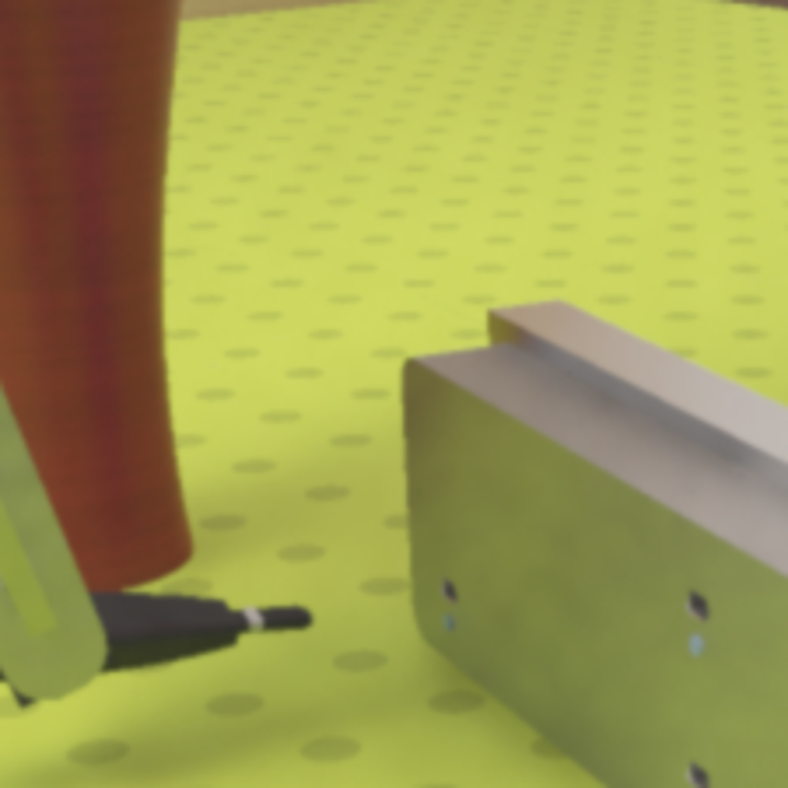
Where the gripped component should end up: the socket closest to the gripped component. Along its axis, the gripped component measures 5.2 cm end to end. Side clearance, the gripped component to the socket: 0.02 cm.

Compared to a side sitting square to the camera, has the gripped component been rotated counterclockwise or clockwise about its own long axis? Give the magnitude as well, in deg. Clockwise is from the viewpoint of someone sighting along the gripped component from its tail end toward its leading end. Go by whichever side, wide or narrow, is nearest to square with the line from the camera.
Unclear from this view: probably between 64° clockwise and 11° clockwise. I'd look again from closer, or from another side.

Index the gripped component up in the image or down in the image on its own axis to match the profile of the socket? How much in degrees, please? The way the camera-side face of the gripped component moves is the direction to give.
Hard to tell from this view: probably between 49° up and 4° down. A closer look or another angle would help.

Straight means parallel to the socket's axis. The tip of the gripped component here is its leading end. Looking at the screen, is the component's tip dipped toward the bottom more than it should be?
Yes

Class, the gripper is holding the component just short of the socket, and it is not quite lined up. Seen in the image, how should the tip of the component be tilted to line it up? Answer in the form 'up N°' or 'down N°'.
up 6°

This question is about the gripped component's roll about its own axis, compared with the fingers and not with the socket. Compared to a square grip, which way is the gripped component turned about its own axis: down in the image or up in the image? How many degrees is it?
Hard to tell from this view: somewhere between 28° up and 25° down. A closer look or another angle would help.

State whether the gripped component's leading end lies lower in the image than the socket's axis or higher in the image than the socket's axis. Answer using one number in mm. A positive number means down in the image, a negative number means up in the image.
-0.2

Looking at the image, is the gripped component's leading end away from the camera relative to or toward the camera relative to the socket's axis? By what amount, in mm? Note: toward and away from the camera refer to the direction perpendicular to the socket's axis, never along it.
3.0 mm toward

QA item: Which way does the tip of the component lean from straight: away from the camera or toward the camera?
The tip leans 5° away from the camera.
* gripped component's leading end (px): [309, 616]
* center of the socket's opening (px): [448, 590]
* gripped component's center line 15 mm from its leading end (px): [183, 626]
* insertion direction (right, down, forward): [0.84, -0.18, 0.52]
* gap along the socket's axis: 18.5 mm
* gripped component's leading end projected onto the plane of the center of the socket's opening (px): [457, 587]
